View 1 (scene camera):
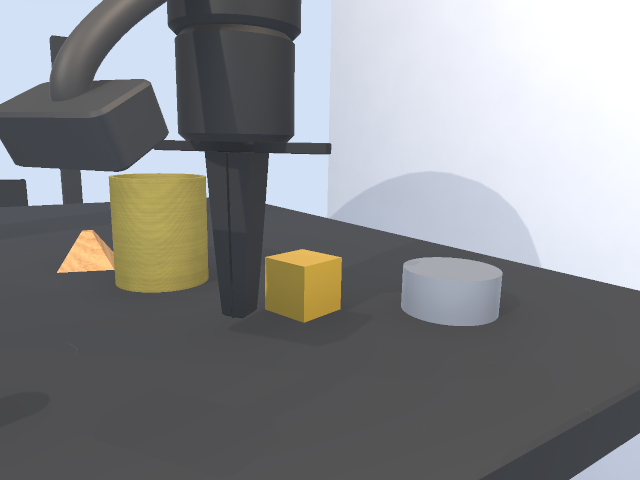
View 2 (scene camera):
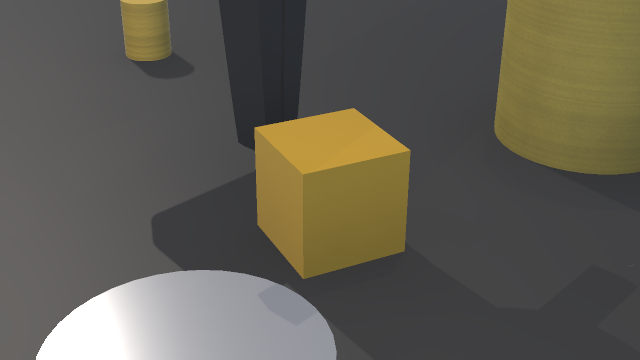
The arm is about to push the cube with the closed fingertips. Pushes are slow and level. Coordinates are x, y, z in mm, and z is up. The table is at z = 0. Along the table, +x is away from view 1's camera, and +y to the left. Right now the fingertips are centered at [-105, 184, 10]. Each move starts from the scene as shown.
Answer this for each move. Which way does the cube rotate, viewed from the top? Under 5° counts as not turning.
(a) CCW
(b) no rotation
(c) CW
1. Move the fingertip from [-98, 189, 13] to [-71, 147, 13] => a
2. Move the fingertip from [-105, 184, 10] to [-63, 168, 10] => c
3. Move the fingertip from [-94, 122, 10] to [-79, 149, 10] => c
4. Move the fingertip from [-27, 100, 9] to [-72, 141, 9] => c
